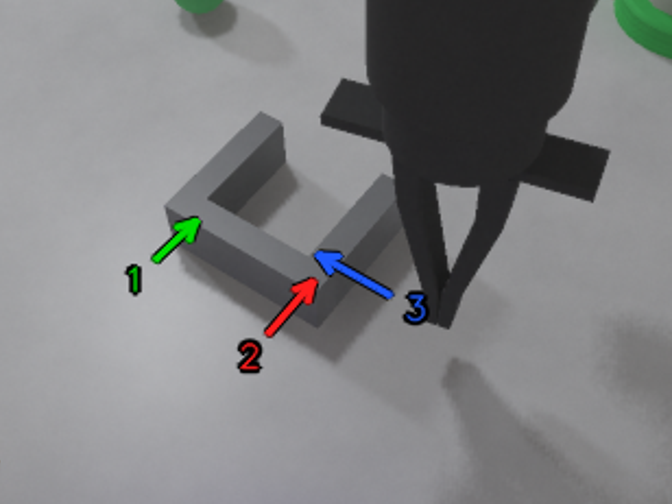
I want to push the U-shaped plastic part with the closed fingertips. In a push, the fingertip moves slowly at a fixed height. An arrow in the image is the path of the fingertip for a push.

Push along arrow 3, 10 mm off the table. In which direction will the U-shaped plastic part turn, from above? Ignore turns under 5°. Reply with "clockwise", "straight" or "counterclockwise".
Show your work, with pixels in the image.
The push goes from (389, 294) to (319, 255).
In the image, it goes mostly left.
The center of mass is at (277, 226). Projected to the push's height, it's at (277, 232).
The push's line passes through the center of mass.
Pushing left, through the center of mass, slides it with almost no turn.
Answer: straight
